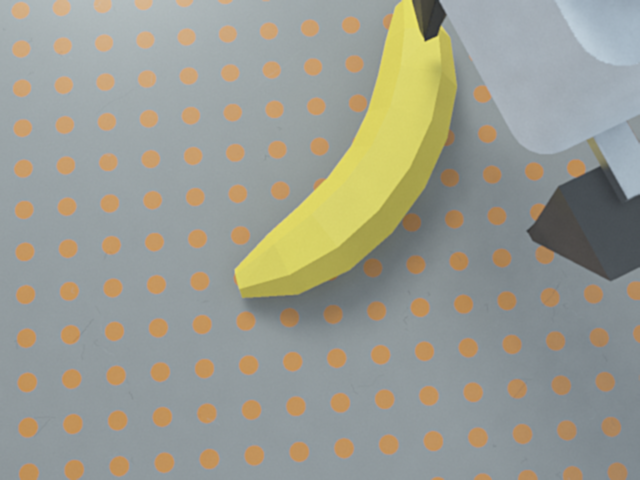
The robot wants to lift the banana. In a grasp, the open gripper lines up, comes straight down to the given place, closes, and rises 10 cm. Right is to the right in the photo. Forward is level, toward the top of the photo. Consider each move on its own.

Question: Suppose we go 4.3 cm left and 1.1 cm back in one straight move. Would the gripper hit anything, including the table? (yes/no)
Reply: no

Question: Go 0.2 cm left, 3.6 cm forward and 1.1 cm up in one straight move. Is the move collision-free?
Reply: Yes

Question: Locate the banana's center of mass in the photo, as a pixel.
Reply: [373, 159]

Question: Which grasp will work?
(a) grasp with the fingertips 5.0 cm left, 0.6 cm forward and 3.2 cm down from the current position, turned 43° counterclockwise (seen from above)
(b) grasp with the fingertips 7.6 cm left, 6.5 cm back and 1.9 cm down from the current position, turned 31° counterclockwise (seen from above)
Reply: (a)
